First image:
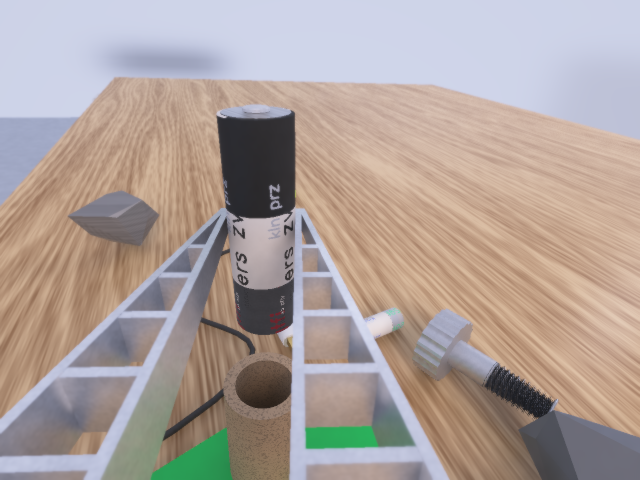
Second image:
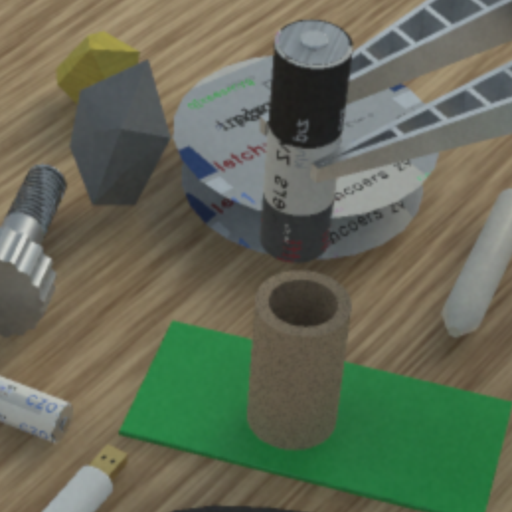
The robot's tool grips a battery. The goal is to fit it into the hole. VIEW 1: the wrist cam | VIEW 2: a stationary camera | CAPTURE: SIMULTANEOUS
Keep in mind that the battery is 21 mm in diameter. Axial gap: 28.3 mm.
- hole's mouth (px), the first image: (264, 382)
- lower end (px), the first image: (266, 315)
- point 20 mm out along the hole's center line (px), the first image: (264, 344)
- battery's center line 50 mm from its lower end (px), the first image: (259, 182)
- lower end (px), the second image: (294, 239)
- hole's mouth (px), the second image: (303, 302)
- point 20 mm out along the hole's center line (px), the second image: (308, 254)
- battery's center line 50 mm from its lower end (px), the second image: (307, 103)
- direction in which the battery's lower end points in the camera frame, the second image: [-0.04, 0.60, 0.80]
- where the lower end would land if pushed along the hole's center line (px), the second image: (287, 309)
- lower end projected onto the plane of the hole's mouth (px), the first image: (266, 370)
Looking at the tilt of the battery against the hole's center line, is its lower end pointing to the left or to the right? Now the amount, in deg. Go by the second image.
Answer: left, 0.3°
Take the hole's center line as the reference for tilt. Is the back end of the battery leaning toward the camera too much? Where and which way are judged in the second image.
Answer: Yes
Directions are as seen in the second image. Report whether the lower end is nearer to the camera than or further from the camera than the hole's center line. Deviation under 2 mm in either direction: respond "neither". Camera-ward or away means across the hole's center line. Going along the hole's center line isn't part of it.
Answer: nearer
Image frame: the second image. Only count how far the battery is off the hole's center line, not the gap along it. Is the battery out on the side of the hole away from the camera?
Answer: No
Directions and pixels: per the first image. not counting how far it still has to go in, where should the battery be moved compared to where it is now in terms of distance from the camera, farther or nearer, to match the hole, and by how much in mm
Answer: nearer, 6 mm
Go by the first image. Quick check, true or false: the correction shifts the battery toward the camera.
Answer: True
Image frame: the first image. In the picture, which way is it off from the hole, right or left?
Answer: right
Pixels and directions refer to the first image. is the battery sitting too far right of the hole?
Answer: yes
